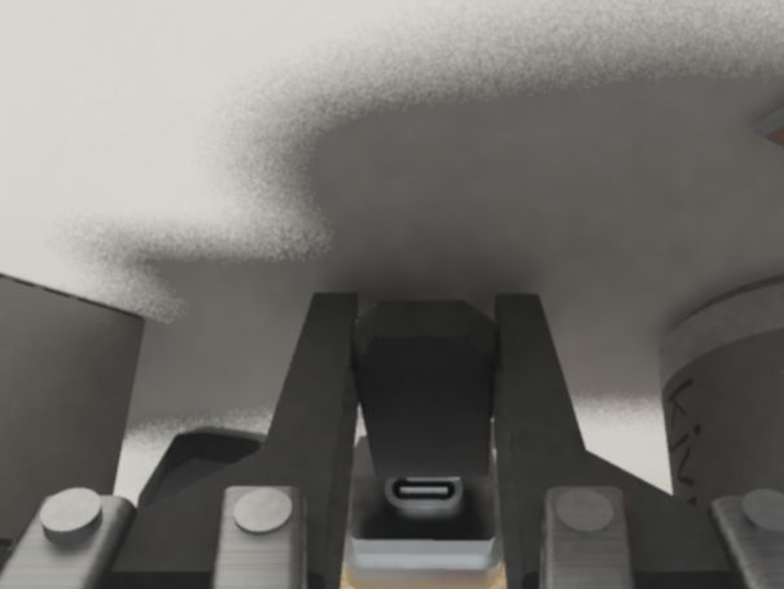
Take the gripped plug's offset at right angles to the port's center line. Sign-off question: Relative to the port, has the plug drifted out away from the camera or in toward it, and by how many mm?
Out away from the camera, 1 mm
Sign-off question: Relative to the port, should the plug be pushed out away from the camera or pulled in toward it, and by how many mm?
In toward the camera, 1 mm
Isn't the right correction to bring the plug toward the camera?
Yes
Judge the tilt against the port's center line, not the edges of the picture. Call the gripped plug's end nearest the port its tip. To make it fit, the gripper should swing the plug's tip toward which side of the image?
Left
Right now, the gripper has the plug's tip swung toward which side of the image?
Right
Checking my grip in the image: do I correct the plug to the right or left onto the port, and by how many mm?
Left, 1 mm
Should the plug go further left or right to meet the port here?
left
